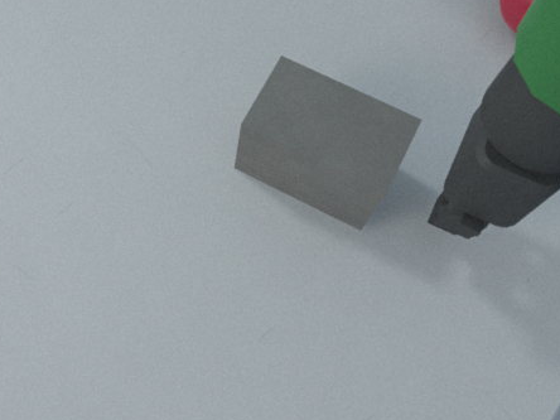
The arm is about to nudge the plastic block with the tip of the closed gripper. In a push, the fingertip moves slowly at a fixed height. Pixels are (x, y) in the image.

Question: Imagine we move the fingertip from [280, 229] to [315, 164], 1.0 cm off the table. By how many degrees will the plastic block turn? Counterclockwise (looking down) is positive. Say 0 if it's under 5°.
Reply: 0
